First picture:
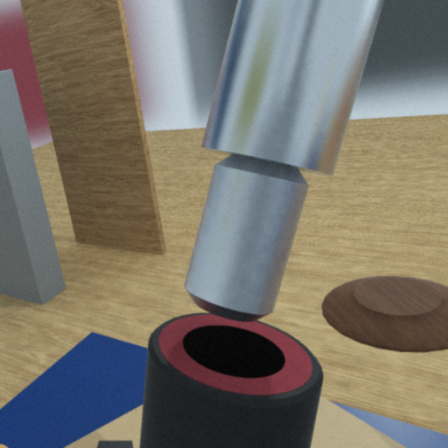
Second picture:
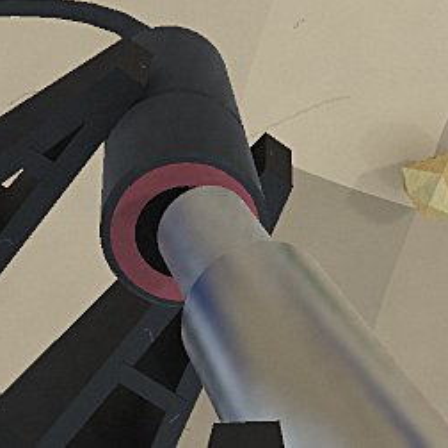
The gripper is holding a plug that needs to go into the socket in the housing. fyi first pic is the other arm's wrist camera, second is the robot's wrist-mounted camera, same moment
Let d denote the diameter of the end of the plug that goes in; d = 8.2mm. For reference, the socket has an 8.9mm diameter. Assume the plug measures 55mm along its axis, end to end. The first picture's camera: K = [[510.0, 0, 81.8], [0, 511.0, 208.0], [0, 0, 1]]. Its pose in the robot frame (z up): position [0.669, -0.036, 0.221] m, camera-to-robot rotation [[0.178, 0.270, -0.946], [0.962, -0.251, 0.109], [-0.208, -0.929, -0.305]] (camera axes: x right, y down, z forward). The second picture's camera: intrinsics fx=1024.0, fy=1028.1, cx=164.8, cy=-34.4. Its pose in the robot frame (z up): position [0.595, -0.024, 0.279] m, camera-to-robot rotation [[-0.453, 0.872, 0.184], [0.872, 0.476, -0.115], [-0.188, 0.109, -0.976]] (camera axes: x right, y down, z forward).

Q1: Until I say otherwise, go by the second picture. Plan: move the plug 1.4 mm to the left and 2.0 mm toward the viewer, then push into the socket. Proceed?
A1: No. That move goes the wrong way. Swing the plug's rear end 13° to the left, pivoting on its leading end. Move the plug 1.4 mm to the left and 2.0 mm away from the viewer. Then slide it straight in.

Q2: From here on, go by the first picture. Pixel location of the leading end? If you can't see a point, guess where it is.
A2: (224, 309)

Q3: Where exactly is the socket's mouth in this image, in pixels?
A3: (232, 349)

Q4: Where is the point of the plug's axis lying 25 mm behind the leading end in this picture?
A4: (298, 36)

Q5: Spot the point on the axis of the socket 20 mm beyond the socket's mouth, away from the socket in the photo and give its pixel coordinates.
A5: (262, 124)

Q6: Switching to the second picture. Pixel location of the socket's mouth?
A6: (185, 232)

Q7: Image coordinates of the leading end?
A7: (200, 224)

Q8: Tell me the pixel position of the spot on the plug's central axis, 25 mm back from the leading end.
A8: (318, 410)

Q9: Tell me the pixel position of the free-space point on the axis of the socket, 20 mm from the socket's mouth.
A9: (201, 372)

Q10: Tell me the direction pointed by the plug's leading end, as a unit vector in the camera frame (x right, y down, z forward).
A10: [-0.26, -0.22, 0.94]

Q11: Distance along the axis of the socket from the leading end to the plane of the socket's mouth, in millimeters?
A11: 2.7 mm

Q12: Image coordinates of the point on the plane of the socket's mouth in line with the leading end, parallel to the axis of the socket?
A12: (198, 209)

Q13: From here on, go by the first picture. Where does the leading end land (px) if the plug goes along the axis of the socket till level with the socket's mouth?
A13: (221, 335)

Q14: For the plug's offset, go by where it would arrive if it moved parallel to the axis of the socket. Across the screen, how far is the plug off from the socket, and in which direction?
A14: 1.2 mm to the left
